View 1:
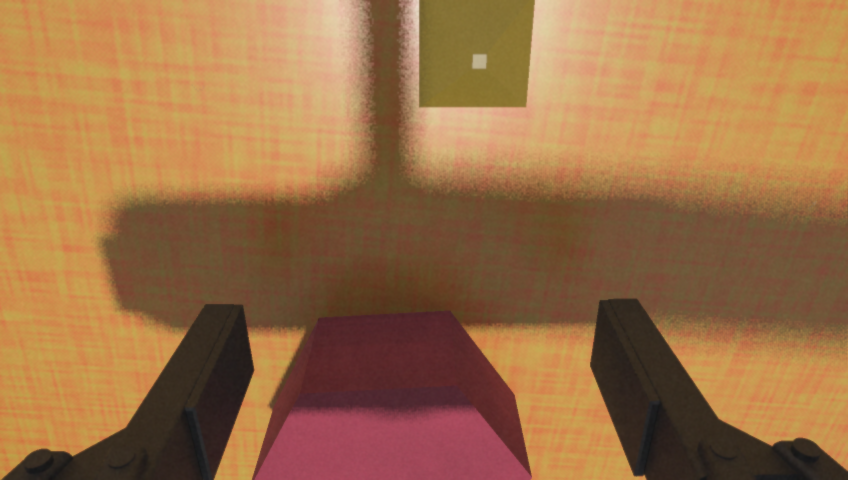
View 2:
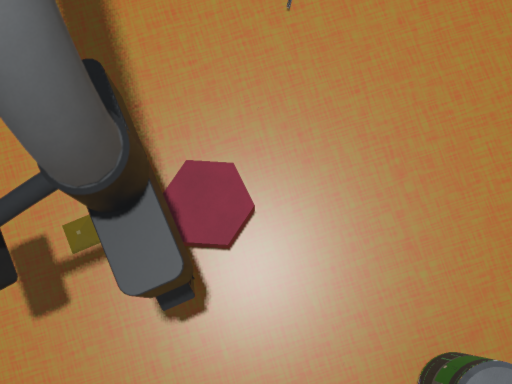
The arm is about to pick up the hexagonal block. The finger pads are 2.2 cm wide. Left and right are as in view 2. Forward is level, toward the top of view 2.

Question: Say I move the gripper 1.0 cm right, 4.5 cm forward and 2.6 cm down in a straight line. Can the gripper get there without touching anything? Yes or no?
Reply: No
